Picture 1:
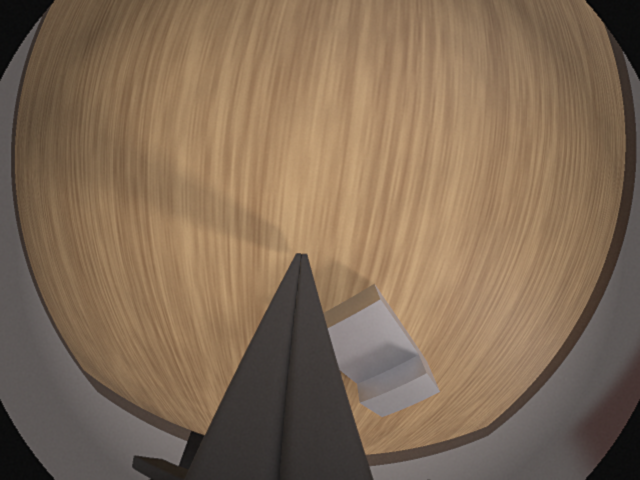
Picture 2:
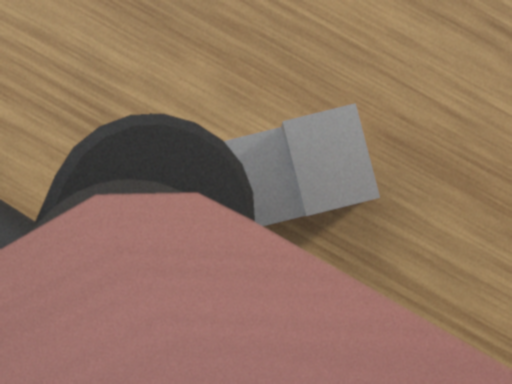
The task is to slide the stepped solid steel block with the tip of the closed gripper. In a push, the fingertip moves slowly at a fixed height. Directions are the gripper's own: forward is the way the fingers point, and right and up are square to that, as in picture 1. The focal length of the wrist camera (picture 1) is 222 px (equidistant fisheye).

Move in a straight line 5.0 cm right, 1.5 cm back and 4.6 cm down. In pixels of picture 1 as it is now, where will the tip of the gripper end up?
(379, 324)

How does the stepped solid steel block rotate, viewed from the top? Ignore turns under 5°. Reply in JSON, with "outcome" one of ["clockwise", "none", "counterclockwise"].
{"outcome": "clockwise"}
